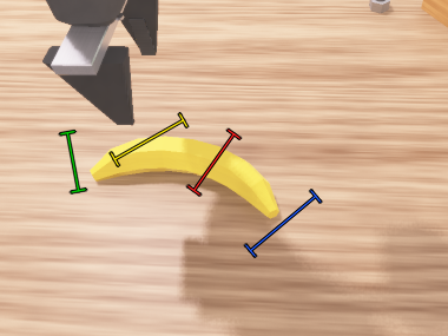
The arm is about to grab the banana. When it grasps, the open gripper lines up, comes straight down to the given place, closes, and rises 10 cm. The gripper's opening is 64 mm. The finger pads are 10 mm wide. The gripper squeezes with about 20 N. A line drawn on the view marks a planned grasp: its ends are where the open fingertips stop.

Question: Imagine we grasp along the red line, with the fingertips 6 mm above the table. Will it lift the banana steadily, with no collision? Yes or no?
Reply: Yes
